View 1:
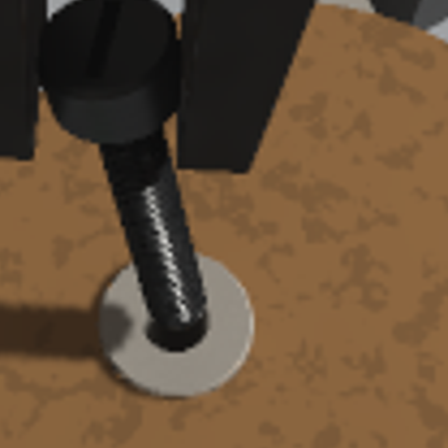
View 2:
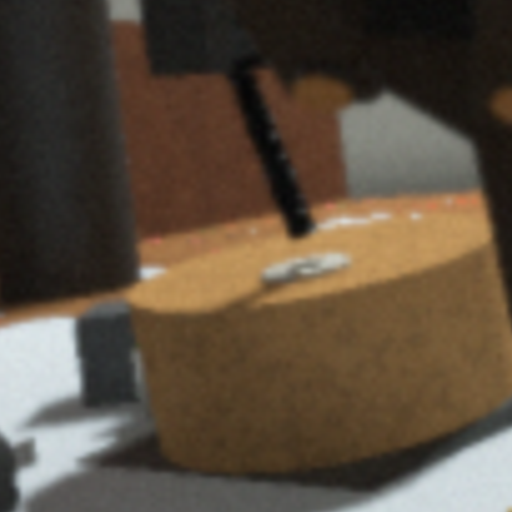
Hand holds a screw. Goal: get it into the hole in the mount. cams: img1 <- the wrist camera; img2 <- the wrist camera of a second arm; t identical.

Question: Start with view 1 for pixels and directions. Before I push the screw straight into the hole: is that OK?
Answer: Not yet. Tilt the screw's tail end 7° right and 7° to the near side, pivoting on its leading end. Shift the screw 0.001 m to the far side. Then push it straight in.
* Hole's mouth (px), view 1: (175, 319)
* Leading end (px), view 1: (177, 305)
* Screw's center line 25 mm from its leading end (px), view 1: (147, 195)
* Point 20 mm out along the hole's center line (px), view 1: (172, 254)
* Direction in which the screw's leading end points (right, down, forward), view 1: [0.20, 0.64, 0.75]
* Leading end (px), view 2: (303, 235)
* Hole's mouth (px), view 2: (305, 265)
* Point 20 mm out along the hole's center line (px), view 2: (288, 185)
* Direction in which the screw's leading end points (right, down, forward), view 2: [0.31, 0.91, 0.27]
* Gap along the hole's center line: 0.007 m
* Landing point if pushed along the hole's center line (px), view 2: (309, 264)
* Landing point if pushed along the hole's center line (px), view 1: (178, 327)
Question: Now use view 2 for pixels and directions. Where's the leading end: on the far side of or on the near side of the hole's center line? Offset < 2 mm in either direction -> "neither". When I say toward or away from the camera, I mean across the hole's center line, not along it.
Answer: neither
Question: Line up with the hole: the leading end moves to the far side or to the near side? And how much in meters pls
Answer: 0.000 m
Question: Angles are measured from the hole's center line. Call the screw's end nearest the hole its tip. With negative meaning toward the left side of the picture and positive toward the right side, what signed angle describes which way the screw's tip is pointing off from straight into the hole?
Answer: +10°
